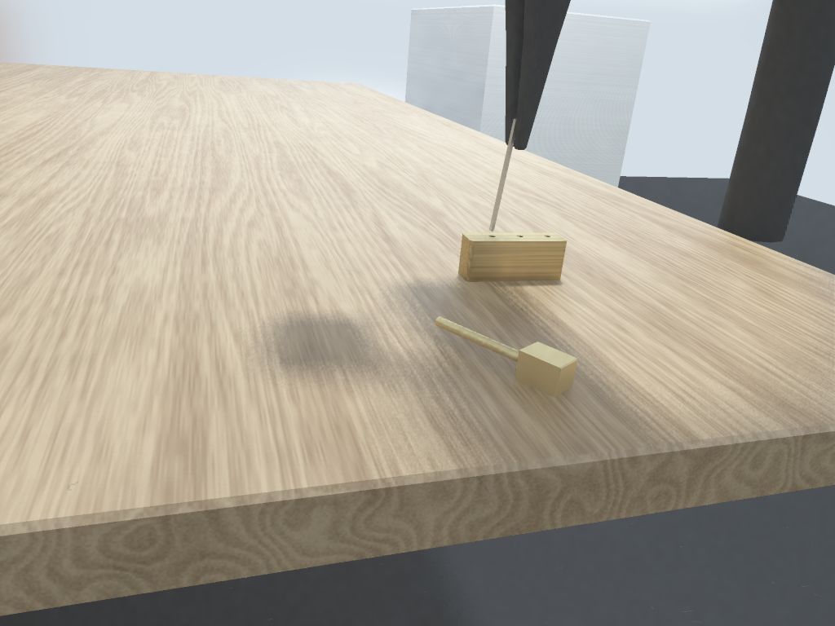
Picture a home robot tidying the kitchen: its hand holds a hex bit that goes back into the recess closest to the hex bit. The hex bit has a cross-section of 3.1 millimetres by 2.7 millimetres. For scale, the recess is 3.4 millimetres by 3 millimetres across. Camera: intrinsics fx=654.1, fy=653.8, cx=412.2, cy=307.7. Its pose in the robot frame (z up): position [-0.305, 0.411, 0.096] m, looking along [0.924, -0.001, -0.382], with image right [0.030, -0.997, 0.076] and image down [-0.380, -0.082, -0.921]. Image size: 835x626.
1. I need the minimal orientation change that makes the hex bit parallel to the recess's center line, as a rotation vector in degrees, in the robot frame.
[-4, 12, 0]

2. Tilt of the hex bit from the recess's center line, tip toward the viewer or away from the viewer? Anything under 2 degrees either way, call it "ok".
Away

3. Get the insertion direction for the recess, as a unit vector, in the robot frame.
[0.00, 0.00, -1.00]

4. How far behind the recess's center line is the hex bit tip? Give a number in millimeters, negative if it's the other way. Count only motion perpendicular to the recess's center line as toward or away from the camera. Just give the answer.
1.4

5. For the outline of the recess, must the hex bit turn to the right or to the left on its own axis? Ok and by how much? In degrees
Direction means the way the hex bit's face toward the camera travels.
Unclear from this view: probably between 40 degrees left and 42 degrees right. A closer look or another angle would help.

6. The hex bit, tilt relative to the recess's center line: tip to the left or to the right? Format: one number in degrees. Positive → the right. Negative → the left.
-5

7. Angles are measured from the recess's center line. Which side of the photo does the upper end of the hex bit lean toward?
The right.

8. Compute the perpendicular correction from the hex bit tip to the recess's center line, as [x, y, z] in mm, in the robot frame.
[-1.4, -0.6, 0.0]

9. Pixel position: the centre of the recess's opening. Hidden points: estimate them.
[492, 236]

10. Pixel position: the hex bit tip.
[491, 230]

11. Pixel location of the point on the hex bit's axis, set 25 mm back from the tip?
[500, 188]

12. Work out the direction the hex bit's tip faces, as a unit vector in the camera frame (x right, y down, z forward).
[-0.13, 0.82, 0.56]

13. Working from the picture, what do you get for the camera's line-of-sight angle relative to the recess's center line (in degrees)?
75

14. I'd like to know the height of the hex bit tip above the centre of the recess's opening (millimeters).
2.9

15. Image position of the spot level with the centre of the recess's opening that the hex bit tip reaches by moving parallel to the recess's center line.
[490, 235]
